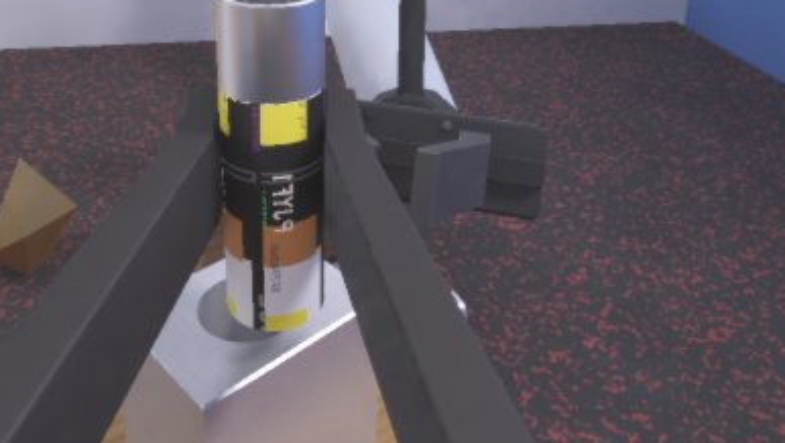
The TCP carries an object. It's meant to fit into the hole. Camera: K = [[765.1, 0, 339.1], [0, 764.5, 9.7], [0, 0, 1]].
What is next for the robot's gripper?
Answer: Shift the object 6.2 mm left and 9.6 mm to the far side. Then slide it straight in.

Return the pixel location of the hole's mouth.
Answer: (248, 306)

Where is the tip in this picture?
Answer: (276, 298)

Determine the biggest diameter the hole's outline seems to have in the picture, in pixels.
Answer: 103 px

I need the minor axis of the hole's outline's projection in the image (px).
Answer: 68 px

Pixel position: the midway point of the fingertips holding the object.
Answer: (276, 130)

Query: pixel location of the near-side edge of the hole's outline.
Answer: (248, 342)

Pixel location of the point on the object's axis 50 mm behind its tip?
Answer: (272, 86)

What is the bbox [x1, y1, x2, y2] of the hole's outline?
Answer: [196, 273, 299, 342]

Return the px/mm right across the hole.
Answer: 4.4

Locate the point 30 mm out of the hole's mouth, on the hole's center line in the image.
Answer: (244, 192)

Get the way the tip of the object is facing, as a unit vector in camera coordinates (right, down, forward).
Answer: [-0.01, 0.95, 0.31]

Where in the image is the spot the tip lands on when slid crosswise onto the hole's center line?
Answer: (247, 272)

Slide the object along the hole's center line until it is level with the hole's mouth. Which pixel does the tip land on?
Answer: (276, 333)
